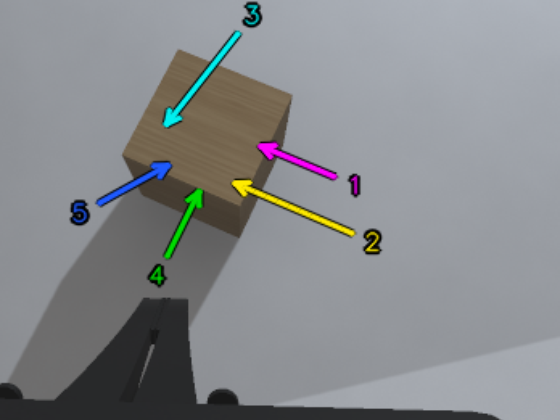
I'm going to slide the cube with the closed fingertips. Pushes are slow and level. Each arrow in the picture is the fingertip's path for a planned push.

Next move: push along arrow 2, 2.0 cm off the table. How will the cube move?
It slides, and turns clockwise by about 10° (seen from above).

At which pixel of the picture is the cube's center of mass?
[210, 149]

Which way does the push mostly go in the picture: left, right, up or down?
left

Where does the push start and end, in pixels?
From [352, 233] to [235, 183]
